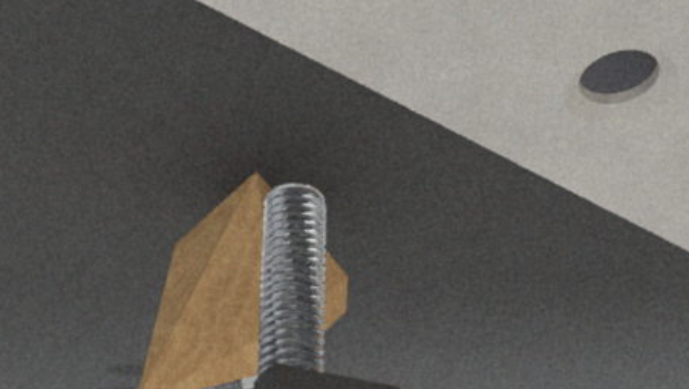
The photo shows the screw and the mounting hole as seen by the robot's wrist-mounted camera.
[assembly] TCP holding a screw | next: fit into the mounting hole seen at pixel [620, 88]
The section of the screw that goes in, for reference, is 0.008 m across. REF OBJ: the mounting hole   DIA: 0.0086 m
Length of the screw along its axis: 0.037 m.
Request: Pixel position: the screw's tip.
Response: (295, 200)
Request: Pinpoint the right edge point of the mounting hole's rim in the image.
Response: (661, 84)
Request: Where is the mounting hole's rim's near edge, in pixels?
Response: (626, 60)
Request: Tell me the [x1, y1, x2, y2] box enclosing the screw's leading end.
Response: [265, 181, 324, 217]
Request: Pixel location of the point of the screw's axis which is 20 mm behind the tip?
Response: (291, 336)
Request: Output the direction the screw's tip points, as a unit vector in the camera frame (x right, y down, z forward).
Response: [0.02, -0.90, 0.44]
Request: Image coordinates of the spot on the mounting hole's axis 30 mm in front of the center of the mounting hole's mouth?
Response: (656, 328)
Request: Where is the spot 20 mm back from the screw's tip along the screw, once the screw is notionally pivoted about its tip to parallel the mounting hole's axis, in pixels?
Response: (289, 339)
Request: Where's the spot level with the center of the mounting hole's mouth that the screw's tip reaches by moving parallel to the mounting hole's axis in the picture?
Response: (296, 176)
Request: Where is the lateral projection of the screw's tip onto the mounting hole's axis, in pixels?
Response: (624, 115)
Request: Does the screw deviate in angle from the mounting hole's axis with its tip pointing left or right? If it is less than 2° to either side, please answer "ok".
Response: ok
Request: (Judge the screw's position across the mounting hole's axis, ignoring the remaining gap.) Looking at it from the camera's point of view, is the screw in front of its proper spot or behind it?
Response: behind
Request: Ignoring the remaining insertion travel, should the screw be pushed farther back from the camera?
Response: No.
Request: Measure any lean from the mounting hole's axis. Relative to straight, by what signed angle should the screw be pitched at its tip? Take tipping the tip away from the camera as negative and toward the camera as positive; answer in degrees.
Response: +2°
